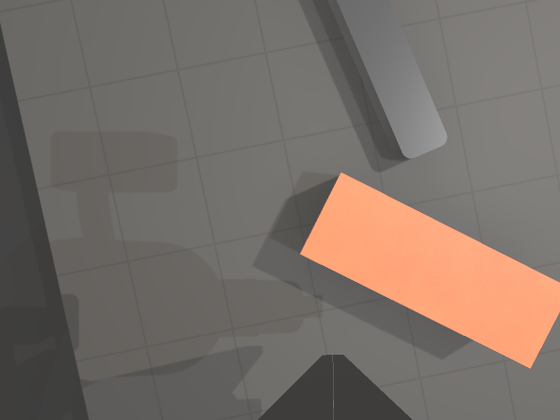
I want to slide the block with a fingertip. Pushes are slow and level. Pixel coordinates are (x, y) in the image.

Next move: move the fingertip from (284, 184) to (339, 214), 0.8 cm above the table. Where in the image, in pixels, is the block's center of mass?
(424, 261)

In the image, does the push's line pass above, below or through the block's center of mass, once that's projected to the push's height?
Through it

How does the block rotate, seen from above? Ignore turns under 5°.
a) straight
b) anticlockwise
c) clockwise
a
